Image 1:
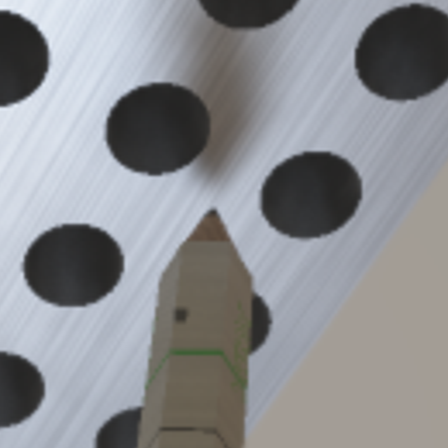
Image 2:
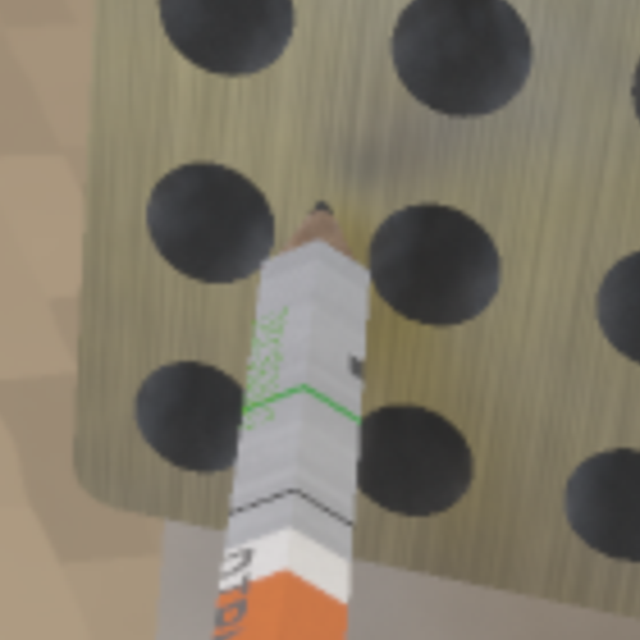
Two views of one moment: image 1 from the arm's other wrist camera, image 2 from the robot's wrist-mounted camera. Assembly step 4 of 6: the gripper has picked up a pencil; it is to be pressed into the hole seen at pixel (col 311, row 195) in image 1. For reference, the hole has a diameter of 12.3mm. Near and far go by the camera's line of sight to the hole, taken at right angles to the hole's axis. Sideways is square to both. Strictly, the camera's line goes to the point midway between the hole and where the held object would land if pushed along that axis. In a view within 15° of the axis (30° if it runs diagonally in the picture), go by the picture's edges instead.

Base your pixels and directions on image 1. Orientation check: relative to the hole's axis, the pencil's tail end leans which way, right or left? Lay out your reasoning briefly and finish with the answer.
Leading end at (212, 211)
30 mm back along its center line: (200, 343)
If it were straight, that would be at (246, 366)
The difference has a component of 38.4 px left
At about 9.48 px/mm, that's 38.4 / 9.48 = 4.1 mm
Its tail end leans asin(4.1 / 30) = 8° that way, so its leading end points right
Answer: left
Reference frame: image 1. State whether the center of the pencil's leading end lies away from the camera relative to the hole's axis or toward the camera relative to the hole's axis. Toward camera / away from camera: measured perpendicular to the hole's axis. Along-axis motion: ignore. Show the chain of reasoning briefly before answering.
Image 1: leading end at (212, 211), hole at (311, 195)
Image 2: leading end at (322, 206), hole at (210, 223)
Let g be the gap along the axis, d the offset away from image 1's camera, and s the offset to the right in image 1
s ≈ -11.6 mm
In image 1 it looks -1.5 mm out along the axis: 0.56 g + 0.83 d + 0.03 s = -1.5
In image 2 it looks -6.5 mm out along the axis: 0.51 g - 0.34 d + 0.79 s = -6.5
Solving: g = 3.0 mm, d = -3.4 mm
Answer: toward
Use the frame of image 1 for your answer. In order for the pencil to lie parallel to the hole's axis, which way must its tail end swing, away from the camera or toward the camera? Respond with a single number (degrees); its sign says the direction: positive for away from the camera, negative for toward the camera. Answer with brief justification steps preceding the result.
If it were straight, the pencil would be seen about 34° from end-on
It's seen about 27° from end-on
Its tail end leans 34 - 27 = 7° toward the camera, so its leading end points away from the camera
Answer: 7
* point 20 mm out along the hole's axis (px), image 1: (338, 293)
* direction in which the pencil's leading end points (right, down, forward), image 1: [0.10, -0.57, 0.82]
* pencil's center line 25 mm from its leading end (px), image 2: (308, 350)
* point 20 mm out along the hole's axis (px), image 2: (147, 326)
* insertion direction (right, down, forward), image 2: [0.28, -0.53, 0.80]
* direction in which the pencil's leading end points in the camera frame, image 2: [0.10, -0.57, 0.82]
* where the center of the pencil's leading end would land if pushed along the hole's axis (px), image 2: (330, 191)
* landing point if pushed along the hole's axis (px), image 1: (210, 197)
